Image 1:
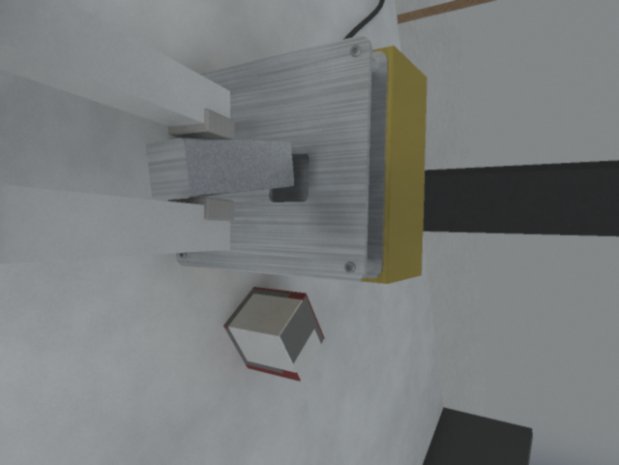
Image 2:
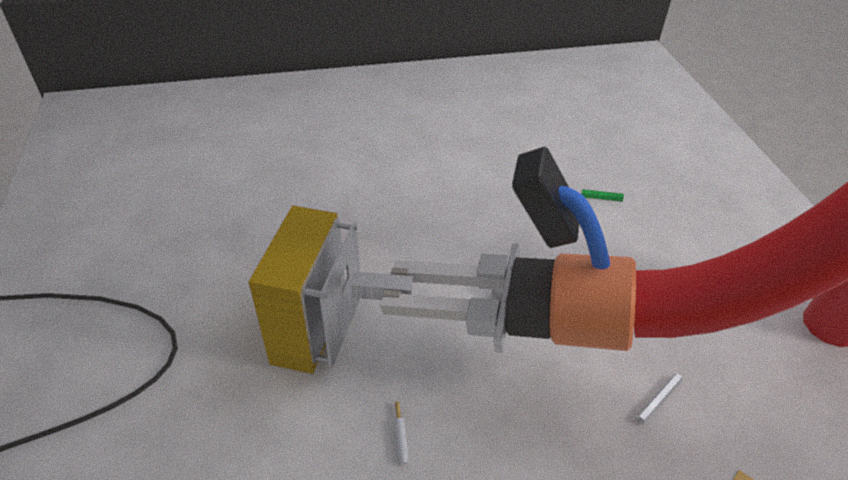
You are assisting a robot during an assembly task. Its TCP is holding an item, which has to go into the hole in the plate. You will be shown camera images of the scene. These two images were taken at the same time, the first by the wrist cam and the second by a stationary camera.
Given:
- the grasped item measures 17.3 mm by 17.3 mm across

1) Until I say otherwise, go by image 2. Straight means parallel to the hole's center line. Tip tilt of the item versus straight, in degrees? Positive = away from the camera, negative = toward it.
-6°

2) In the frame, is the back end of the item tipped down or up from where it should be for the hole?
up

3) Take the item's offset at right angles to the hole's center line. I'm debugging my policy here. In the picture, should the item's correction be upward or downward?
Upward

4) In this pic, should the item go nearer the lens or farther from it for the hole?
Farther
